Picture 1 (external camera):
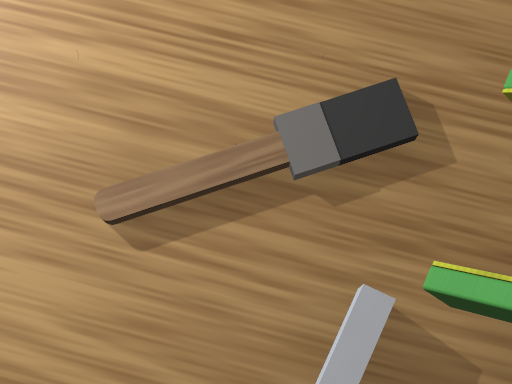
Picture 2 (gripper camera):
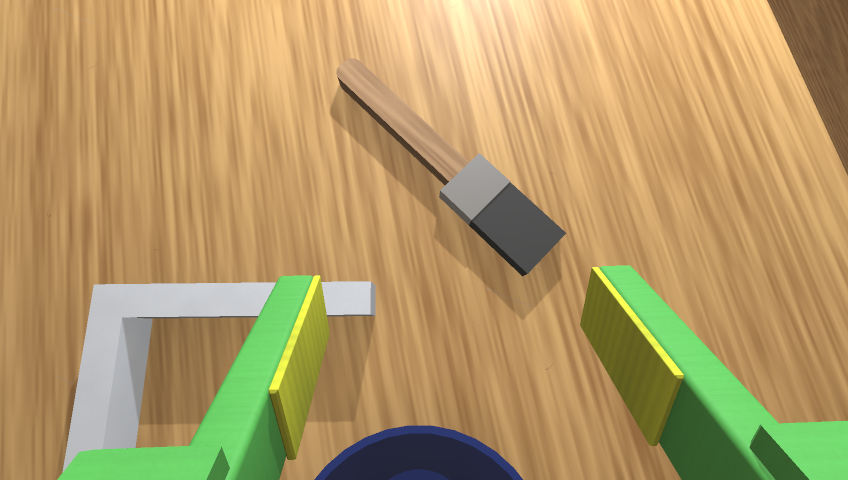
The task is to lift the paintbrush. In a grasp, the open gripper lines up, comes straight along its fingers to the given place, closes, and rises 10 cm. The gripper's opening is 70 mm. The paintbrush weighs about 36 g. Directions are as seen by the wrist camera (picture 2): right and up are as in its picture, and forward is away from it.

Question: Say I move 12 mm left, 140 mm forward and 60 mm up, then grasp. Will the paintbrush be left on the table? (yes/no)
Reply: yes

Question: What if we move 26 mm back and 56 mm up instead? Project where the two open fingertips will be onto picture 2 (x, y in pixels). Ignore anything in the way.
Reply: (294, 49) and (635, 41)

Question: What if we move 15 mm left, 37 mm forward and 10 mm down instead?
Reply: (308, 316) and (502, 309)

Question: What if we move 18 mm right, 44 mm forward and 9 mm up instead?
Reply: (402, 261) and (585, 256)

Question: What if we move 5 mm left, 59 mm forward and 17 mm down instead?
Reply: (348, 323) and (515, 318)
